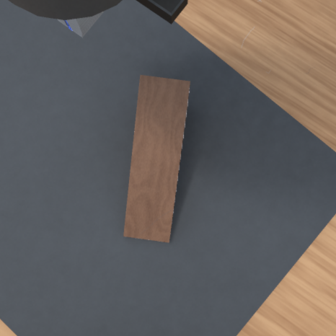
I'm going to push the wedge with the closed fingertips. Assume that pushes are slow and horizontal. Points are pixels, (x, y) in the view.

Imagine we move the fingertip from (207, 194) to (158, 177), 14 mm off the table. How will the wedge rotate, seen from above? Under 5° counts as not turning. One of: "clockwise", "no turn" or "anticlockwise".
clockwise
